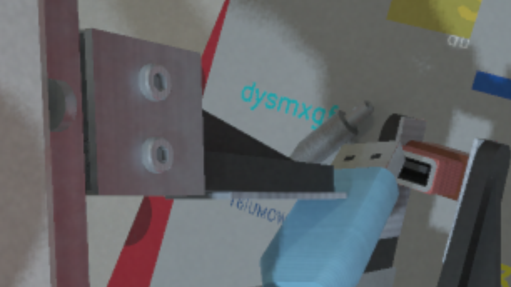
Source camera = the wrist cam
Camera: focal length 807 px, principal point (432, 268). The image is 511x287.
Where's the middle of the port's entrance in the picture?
(404, 168)

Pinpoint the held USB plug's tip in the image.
(374, 152)

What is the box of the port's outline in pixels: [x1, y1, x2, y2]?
[377, 149, 432, 187]

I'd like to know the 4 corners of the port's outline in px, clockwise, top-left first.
(382, 149), (432, 164), (426, 187), (377, 171)

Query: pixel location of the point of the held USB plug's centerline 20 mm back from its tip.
(342, 210)

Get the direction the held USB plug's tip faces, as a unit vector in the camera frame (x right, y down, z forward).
[0.22, -0.61, 0.76]

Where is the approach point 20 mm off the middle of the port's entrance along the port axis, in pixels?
(356, 164)

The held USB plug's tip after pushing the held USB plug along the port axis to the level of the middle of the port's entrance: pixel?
(418, 156)

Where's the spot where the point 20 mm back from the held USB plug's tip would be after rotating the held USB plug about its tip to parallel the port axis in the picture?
(315, 146)

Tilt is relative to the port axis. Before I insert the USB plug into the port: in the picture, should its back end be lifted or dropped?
Lifted

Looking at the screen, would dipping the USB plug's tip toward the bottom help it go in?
Yes

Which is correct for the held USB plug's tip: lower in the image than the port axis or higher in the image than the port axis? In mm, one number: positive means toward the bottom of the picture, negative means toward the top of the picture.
-2.7

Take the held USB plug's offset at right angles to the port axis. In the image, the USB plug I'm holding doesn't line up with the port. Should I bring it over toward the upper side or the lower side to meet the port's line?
lower

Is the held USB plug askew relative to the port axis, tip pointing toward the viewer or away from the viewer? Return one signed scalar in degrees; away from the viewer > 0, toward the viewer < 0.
14

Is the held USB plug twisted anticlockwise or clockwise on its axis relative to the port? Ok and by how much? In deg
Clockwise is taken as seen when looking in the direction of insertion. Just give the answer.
17 deg anticlockwise

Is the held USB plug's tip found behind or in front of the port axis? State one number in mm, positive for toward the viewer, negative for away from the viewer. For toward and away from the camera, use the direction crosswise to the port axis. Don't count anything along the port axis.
3.1

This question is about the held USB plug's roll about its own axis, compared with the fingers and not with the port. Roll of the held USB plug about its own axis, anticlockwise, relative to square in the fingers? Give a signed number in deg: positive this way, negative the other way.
3

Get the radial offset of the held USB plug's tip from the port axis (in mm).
4.1
